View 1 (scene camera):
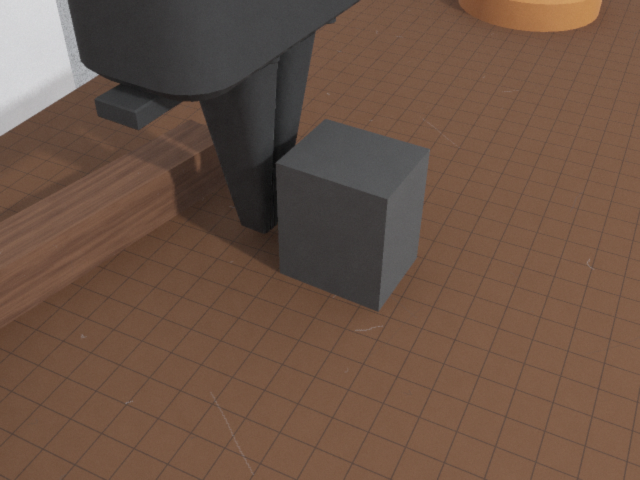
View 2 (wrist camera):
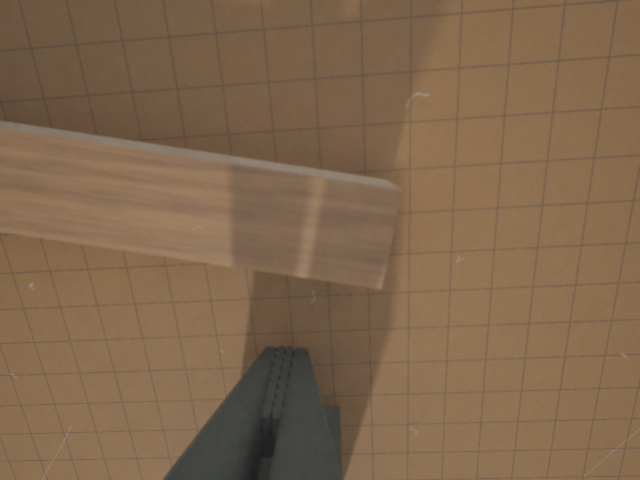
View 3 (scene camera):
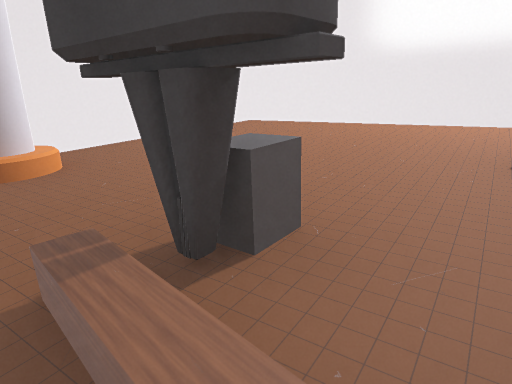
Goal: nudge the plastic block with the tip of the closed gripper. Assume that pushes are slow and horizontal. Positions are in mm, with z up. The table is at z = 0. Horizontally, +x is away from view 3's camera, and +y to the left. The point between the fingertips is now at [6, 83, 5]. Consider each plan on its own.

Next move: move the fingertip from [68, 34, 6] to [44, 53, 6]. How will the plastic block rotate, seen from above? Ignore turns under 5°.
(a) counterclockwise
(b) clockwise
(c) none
c

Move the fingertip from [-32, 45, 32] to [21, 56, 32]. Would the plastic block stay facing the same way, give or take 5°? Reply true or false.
false

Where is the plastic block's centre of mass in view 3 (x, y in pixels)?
[251, 188]

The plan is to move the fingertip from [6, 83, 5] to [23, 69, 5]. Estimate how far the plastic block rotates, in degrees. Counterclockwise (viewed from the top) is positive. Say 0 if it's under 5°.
0

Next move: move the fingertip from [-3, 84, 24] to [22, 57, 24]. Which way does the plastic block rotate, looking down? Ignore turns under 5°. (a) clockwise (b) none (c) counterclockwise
c

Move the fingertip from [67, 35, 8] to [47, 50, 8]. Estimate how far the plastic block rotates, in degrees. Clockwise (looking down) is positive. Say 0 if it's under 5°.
0

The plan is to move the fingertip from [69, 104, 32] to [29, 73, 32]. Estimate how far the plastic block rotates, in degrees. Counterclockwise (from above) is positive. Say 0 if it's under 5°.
29

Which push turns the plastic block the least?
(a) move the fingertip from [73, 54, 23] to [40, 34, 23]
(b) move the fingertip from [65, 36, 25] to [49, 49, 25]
(b)

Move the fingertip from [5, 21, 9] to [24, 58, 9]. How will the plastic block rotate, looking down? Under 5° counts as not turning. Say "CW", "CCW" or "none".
CW

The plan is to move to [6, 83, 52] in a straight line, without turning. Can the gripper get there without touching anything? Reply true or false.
true

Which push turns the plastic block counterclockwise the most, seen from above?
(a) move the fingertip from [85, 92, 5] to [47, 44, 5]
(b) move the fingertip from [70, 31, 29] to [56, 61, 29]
(b)

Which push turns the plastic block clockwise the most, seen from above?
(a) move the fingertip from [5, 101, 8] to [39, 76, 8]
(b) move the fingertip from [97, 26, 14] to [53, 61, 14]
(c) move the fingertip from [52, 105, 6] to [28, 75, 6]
(a)
